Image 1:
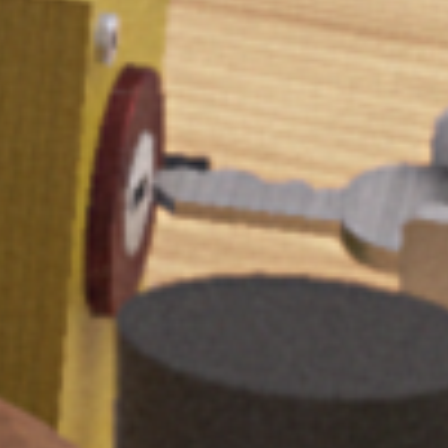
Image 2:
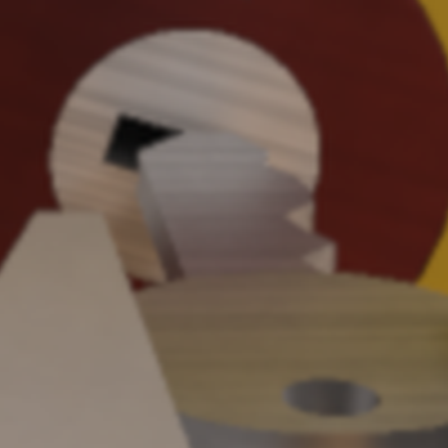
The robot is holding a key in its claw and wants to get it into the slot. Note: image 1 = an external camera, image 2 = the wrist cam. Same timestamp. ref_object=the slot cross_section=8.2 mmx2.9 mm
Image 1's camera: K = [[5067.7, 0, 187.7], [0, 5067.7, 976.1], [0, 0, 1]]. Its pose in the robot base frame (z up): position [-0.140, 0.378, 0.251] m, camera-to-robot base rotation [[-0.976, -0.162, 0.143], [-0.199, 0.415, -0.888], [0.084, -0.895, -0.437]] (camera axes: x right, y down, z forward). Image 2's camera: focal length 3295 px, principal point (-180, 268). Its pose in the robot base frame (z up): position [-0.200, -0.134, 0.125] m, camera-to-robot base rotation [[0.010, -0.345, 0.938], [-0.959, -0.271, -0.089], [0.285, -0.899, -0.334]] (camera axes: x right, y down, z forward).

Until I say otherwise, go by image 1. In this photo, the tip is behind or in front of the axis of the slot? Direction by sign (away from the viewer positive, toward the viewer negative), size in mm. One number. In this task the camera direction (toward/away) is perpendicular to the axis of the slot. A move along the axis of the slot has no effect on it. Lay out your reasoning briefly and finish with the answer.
Image 1: tip at (153, 186), slot at (138, 194)
Image 2: tip at (206, 155), slot at (185, 158)
Let g be the gap along the axis, d the offset away from image 1's camera, and s the offset downward in image 1
s ≈ -1.1 mm
In image 1 it looks 1.6 mm out along the axis: 0.98 g + 0.18 d = 1.6
In image 2 it looks 0.2 mm out along the axis: 0.33 g + 0.74 d + 0.58 s = 0.2
Solving: g = 1.6 mm, d = 0.4 mm
Answer: 0.4

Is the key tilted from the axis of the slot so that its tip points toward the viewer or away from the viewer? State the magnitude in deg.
2 degrees toward

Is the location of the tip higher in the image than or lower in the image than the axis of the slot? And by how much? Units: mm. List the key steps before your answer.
Tip at (153, 186), slot at (138, 194)
Gap along the axis ≈ 1.5 mm
Pushed straight in, it lands at (140, 184)
Its miss has a component of 9.8 px toward the top of the picture
Scale that way ≈ 8.95 px/mm
Offset = 9.8 / 8.95 = 1.1 mm
Answer: 1.1 mm higher

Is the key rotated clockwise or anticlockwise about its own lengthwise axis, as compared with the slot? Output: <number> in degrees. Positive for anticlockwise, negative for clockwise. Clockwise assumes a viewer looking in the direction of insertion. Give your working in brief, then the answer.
Across its tip, its midline runs from (153, 195) to (154, 177)
Matched to the slot, that would run from (153, 197) to (154, 175)
So it's rolled about 17° anticlockwise
Answer: 17
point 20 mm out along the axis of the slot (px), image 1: (312, 219)
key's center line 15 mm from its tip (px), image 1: (284, 203)
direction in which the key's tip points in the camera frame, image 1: [-0.98, -0.14, 0.11]
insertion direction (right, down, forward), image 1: [-0.98, -0.16, 0.14]
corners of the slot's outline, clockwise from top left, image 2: (118, 111), (269, 155), (250, 205), (101, 162)
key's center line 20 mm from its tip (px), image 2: (268, 297)
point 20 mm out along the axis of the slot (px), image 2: (225, 295)
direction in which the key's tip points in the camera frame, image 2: [-0.03, -0.35, 0.93]
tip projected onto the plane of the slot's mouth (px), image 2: (203, 146)
